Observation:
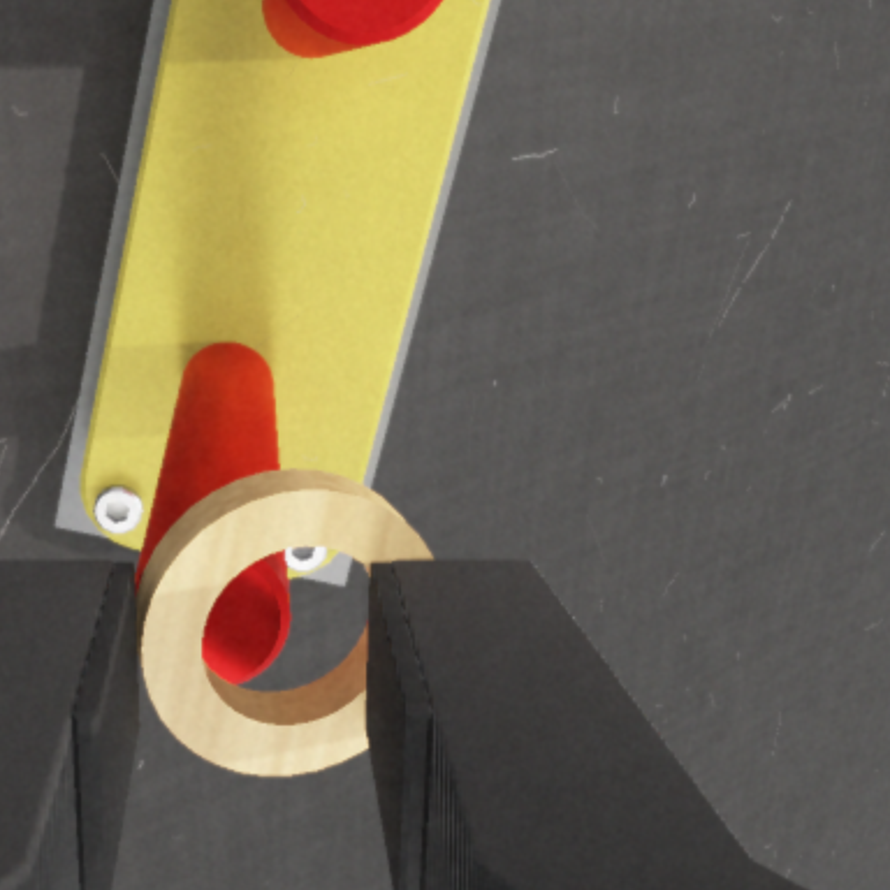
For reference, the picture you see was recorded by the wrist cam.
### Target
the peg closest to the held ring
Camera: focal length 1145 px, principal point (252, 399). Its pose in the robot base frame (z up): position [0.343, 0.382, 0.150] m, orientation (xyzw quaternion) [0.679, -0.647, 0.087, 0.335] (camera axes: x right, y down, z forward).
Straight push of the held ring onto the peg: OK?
Not yet. Tilt the held ring's rear end 13.1 degrees to the left, pivoting on its leading end. Move the held ring 4.9 mm to the left and 2.2 mm away from the viewer. Then guide it straight on.

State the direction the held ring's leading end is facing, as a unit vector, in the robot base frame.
[-0.07, -0.36, -0.93]

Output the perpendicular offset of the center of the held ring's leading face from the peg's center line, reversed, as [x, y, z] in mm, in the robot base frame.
[-2.8, 3.9, -2.5]

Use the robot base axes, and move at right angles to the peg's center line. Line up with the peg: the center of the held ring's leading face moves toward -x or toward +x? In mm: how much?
-x, 2.8 mm
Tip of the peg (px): (209, 620)
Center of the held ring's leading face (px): (282, 608)
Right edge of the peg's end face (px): (280, 621)
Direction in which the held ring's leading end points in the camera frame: [-0.23, -0.28, 0.93]
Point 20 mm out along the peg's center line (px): (195, 797)
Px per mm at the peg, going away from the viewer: 13.2
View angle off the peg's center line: 26.9 degrees
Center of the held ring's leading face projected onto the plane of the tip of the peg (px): (281, 592)
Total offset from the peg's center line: 5.4 mm
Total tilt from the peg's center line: 13.1 degrees
